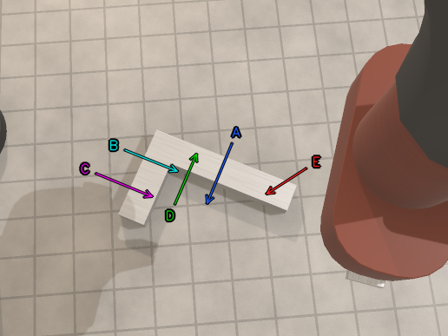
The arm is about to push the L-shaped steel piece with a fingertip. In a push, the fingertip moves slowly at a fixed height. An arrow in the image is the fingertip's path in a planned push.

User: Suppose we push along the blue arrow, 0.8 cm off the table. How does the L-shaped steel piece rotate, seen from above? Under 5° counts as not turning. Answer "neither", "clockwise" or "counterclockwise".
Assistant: clockwise

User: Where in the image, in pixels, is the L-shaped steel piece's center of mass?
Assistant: [197, 177]

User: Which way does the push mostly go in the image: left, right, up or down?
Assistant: down

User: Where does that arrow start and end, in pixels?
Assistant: From [232, 143] to [207, 203]
